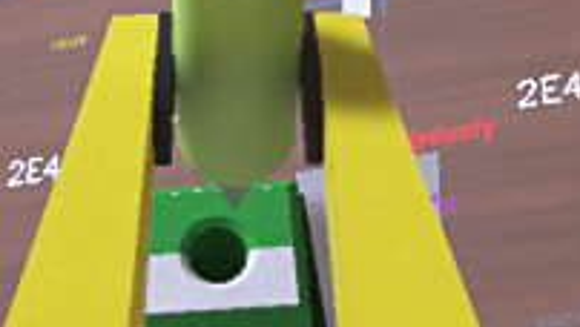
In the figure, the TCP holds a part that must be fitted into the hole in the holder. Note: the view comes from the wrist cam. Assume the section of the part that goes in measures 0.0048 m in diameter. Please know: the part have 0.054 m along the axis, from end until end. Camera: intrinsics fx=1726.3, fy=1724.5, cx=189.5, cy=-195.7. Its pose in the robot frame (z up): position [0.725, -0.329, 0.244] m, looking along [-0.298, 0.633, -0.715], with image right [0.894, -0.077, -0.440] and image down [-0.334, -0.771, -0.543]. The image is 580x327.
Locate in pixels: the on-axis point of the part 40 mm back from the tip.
(238, 8)

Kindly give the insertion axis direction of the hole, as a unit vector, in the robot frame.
[-0.42, 0.00, -0.91]

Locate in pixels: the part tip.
(234, 207)

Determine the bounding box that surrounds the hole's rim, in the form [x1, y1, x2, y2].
[187, 223, 248, 280]

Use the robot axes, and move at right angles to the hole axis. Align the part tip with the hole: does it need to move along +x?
no

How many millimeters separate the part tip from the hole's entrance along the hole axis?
9 mm

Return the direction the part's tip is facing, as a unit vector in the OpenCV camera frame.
[0.01, 0.65, 0.76]

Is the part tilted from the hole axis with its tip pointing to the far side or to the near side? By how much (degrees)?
near side, 1.2 degrees

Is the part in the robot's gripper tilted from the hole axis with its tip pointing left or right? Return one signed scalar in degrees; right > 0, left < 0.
-0.5

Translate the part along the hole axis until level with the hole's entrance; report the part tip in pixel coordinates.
(235, 243)

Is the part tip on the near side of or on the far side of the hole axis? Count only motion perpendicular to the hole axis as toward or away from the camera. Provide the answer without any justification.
far side

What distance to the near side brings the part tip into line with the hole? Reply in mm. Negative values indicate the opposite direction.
1

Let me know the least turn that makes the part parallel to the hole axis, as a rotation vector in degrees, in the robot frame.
[1, -1, 0]

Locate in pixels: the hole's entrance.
(217, 251)
